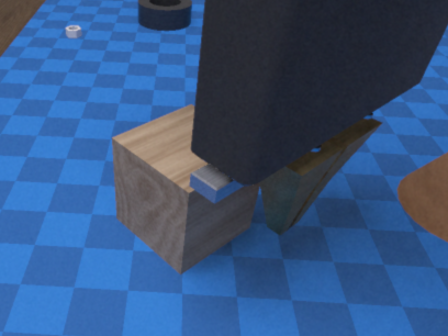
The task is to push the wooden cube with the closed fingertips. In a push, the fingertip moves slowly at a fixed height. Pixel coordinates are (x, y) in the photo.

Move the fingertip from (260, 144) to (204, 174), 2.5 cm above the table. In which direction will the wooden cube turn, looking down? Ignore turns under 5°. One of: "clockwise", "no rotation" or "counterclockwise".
no rotation
